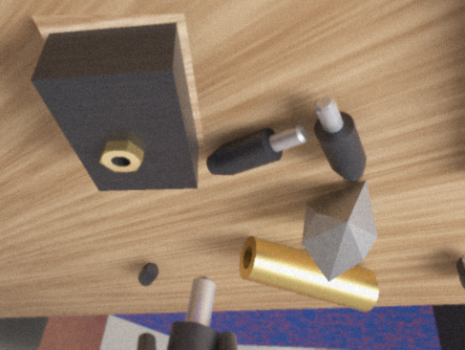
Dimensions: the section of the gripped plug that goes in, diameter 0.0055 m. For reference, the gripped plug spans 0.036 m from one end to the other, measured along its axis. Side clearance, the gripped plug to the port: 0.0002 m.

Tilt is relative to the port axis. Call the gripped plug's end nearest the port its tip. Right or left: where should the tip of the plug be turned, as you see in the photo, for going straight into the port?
left

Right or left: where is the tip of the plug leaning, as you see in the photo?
right

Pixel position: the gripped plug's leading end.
(204, 279)

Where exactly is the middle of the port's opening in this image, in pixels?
(120, 161)

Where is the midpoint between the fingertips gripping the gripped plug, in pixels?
(187, 348)

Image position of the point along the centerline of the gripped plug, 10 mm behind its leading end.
(196, 324)

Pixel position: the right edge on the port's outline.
(131, 162)

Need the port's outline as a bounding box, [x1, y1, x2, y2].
[110, 155, 131, 166]

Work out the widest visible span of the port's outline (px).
20 px

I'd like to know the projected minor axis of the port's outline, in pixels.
11 px

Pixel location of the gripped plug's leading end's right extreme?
(212, 281)

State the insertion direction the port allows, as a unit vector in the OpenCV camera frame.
[0.05, -0.78, 0.62]

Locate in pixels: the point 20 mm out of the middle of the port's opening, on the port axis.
(109, 228)

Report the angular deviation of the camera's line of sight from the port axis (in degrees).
59 degrees

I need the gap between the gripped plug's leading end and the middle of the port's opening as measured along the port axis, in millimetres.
31 mm

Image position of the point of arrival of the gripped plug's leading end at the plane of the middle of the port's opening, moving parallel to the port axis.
(205, 166)
